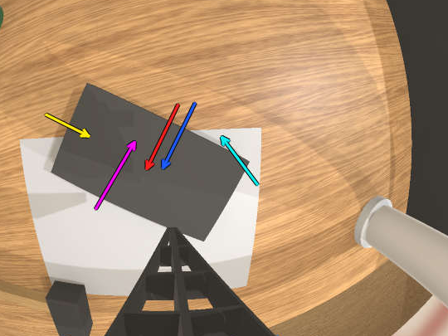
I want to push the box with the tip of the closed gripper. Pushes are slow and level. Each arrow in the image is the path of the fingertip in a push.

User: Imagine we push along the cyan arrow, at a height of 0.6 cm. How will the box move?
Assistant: It slides, and turns counterclockwise by about 20° (seen from above).

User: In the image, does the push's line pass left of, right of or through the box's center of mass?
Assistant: Right of it

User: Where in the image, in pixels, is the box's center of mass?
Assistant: [148, 165]

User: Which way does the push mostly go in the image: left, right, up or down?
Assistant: up

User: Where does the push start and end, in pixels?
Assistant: From [257, 184] to [222, 137]
